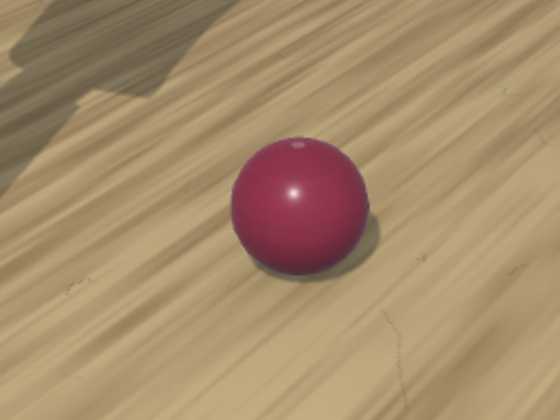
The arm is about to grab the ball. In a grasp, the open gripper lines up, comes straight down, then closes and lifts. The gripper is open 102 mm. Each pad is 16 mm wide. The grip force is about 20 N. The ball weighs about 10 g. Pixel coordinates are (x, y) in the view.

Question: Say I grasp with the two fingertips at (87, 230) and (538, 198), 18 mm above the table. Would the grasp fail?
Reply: No
